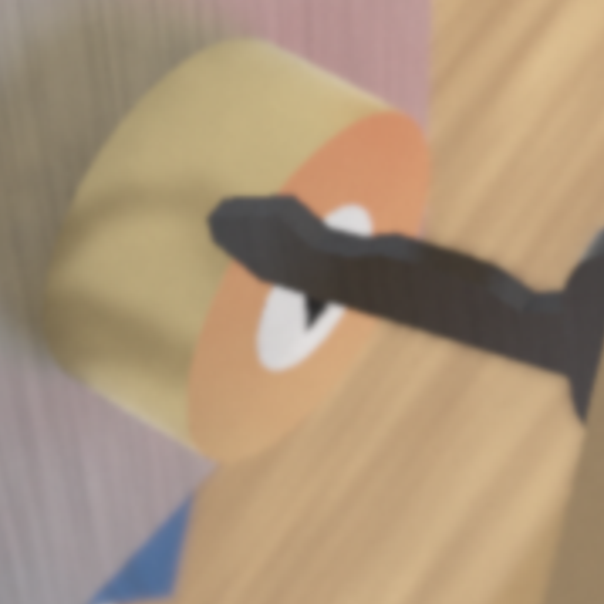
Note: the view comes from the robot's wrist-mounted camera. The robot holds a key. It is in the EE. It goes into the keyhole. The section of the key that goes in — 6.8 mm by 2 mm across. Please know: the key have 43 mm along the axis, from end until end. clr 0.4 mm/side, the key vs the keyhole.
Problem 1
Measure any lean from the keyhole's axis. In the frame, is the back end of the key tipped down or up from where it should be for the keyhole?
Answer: up
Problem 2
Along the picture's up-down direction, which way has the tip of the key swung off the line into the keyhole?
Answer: Downward
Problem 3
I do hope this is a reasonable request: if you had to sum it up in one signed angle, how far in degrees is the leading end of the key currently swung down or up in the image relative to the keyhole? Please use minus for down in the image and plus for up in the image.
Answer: -11°
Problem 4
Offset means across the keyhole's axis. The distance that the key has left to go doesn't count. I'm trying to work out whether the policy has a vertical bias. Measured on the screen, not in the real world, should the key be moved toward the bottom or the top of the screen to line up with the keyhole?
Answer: Bottom
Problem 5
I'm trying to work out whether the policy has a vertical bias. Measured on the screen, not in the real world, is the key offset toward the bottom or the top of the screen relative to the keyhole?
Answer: Top
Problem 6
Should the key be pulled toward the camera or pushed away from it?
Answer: pushed
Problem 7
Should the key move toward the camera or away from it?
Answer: away
